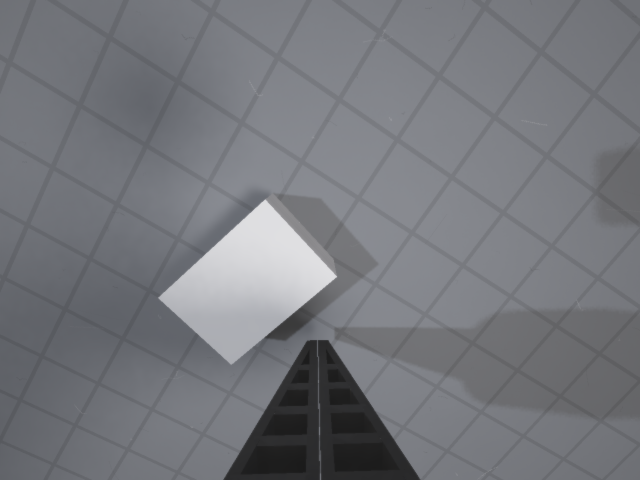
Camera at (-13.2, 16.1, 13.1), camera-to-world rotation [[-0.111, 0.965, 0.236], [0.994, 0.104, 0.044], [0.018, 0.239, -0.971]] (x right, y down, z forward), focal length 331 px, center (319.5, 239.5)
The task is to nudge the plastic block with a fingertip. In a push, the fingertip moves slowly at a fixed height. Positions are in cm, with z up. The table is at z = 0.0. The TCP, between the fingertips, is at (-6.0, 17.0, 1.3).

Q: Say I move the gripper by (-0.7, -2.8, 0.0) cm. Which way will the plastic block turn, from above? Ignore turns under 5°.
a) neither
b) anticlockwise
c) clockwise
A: c
